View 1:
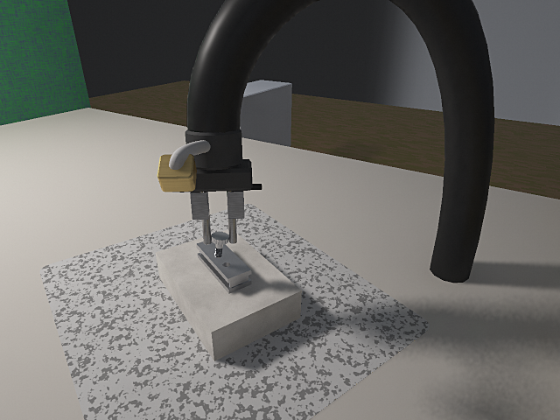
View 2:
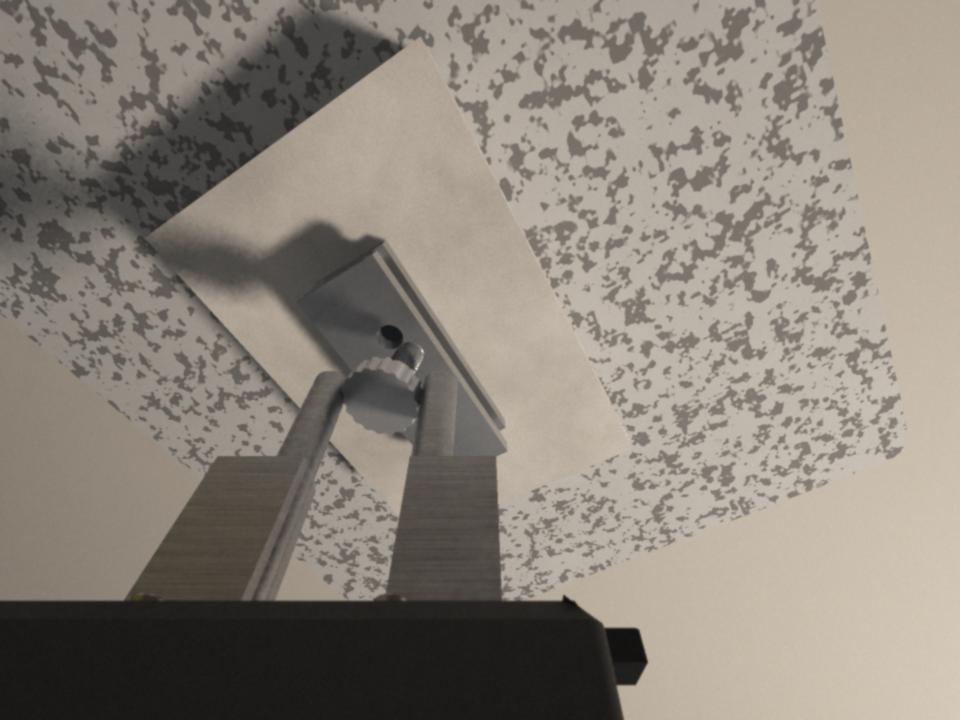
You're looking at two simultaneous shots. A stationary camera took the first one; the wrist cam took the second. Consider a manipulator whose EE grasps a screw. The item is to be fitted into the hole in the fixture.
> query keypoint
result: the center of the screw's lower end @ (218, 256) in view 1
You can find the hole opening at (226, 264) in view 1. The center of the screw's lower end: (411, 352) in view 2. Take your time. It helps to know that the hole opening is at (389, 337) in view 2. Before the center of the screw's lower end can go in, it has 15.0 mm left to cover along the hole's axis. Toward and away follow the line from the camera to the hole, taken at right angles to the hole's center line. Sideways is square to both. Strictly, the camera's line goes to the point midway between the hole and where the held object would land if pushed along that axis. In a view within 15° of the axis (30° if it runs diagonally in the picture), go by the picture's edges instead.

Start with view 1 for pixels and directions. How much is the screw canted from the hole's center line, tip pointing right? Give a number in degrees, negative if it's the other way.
-9.0
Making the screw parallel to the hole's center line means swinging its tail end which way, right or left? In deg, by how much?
Left, 9.0°
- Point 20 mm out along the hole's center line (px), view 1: (225, 252)
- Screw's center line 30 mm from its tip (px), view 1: (220, 237)
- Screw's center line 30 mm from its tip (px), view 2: (382, 398)
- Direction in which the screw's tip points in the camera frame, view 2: [0.16, -0.47, 0.87]
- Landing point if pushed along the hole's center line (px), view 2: (416, 335)
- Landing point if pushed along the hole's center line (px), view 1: (218, 265)
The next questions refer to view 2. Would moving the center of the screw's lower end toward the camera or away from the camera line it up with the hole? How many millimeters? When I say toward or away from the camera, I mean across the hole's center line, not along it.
Away, 4.7 mm
